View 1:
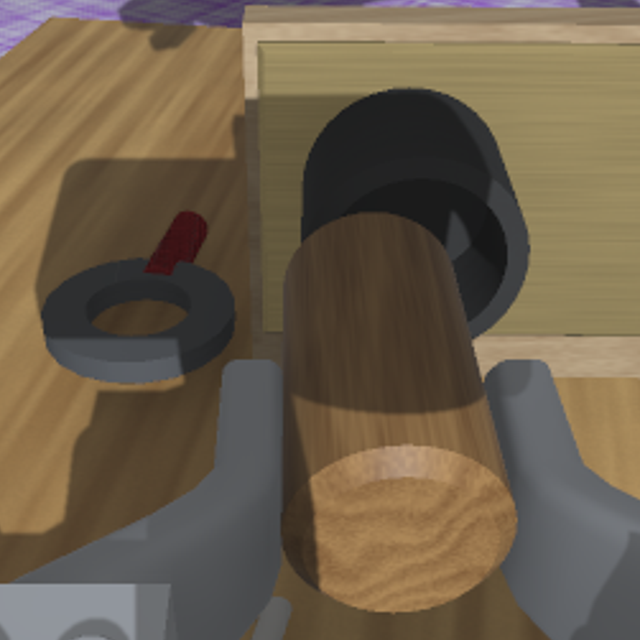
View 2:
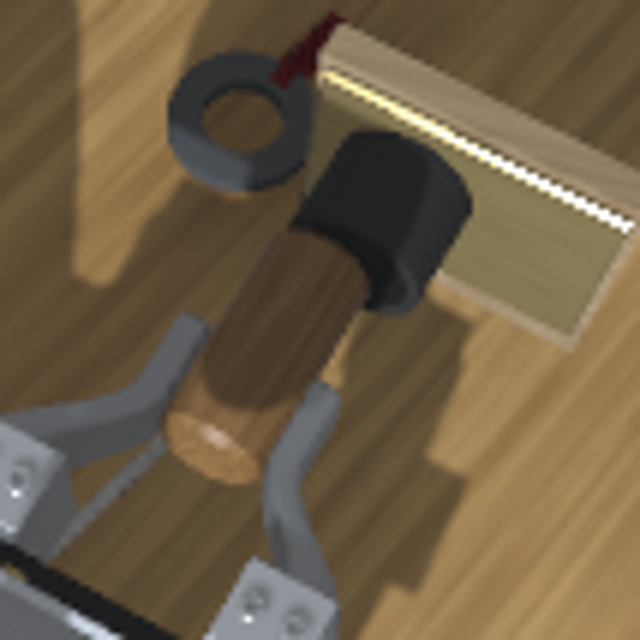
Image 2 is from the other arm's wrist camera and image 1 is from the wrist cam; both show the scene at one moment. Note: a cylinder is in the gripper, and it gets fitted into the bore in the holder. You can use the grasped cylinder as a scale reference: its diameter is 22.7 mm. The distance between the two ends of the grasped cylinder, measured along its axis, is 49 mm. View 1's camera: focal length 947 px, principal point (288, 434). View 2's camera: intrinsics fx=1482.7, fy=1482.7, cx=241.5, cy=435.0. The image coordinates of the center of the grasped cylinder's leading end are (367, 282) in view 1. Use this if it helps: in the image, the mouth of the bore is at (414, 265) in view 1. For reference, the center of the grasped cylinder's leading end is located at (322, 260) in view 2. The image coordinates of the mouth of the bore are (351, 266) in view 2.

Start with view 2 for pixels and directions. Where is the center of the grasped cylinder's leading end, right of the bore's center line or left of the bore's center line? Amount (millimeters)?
left, 6 mm
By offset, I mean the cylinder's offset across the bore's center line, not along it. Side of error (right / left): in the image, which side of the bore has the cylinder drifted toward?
Left
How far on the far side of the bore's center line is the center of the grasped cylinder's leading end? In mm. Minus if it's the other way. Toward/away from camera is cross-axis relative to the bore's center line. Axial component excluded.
4
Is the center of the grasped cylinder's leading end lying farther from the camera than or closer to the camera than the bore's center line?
farther
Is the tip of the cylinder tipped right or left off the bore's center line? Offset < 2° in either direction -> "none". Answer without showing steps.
none
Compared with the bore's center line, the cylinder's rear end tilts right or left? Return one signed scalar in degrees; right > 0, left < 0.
1
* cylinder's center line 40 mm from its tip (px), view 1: (392, 487)
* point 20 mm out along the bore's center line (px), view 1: (428, 352)
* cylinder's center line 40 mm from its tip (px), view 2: (226, 420)
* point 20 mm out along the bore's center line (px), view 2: (302, 345)
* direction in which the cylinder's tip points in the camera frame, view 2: [0.48, -0.81, 0.34]
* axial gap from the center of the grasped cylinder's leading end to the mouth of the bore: 0 mm
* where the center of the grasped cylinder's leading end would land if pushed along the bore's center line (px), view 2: (323, 259)
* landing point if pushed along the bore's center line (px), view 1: (367, 281)
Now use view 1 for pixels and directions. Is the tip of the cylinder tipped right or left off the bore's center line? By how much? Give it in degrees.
left, 1°
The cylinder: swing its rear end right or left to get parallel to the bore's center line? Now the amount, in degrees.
left, 1°
